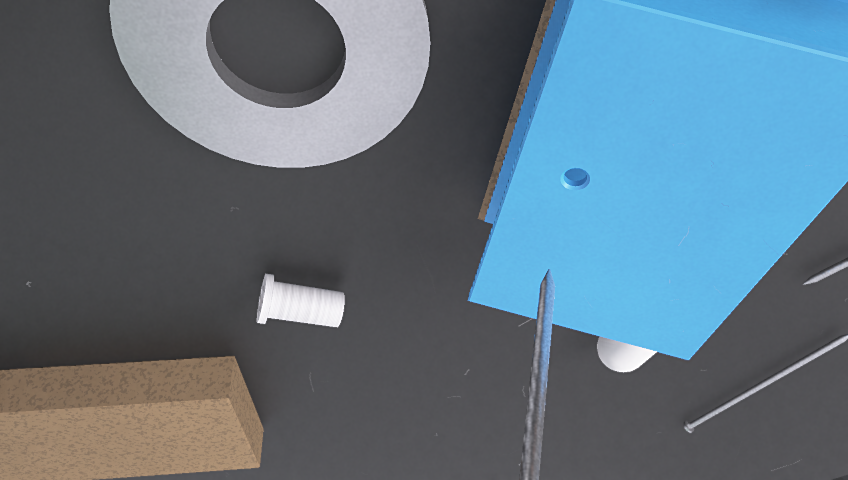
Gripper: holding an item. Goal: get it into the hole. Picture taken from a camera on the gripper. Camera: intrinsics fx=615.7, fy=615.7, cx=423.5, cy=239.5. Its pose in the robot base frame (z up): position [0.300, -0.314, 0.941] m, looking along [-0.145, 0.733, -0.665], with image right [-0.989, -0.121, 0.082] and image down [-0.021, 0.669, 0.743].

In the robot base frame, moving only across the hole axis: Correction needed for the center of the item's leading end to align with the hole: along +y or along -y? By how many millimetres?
2 mm -y
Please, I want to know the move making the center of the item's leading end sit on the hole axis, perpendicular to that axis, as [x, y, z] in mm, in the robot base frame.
[-2.6, -2.0, 0.8]
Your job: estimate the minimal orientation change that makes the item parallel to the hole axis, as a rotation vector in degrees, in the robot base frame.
[0, 0, 0]
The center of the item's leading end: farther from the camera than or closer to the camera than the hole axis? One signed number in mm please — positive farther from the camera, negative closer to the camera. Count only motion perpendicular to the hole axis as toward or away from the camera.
1
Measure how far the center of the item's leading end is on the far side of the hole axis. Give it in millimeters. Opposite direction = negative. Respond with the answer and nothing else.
1
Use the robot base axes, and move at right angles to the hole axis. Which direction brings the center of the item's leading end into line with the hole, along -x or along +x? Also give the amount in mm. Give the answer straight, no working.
3 mm -x
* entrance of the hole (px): (575, 179)
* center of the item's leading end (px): (549, 269)
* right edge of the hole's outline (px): (587, 179)
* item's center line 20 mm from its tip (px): (538, 376)
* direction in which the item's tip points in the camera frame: [0.21, -0.70, 0.69]
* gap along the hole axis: 21 mm
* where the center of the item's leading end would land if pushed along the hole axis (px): (557, 184)
